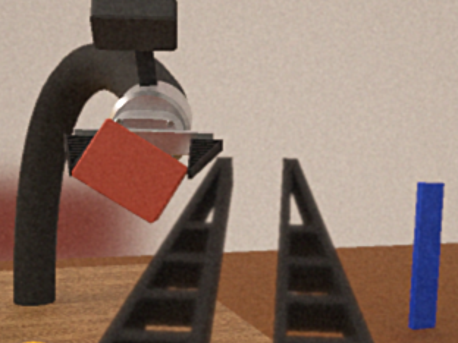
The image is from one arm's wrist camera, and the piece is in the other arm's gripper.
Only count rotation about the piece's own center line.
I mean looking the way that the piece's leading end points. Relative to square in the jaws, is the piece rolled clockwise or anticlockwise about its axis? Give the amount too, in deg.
anticlockwise, 31 degrees
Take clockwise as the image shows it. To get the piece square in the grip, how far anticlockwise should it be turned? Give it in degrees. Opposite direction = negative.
+31
